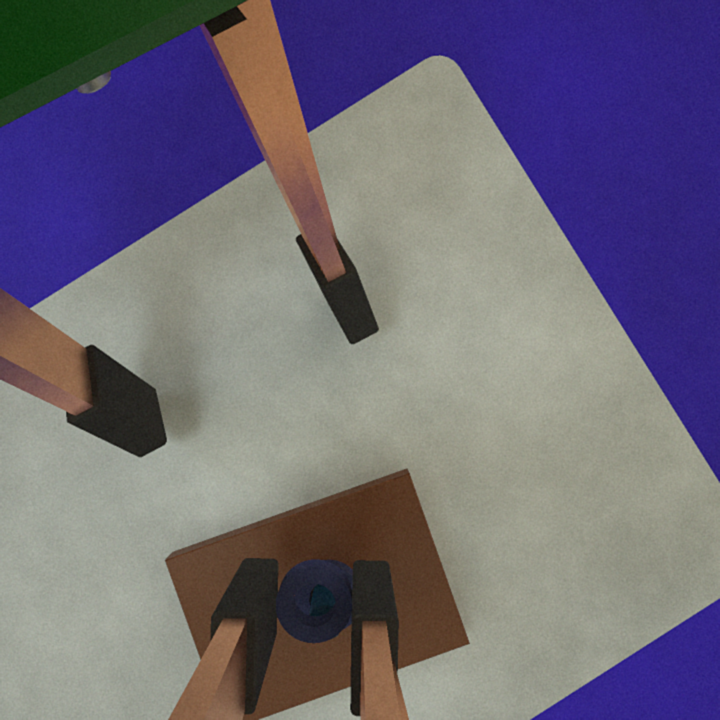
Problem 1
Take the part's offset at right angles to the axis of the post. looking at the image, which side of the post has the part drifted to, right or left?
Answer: left
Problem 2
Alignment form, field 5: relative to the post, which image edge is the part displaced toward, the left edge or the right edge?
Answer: Left edge
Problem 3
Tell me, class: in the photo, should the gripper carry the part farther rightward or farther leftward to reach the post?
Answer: It should carry it farther rightward.
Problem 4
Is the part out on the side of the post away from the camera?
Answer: No
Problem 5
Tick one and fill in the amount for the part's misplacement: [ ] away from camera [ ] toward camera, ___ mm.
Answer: Toward camera, 7 mm
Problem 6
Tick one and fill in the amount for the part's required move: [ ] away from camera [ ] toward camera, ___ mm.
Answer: Away from camera, 7 mm
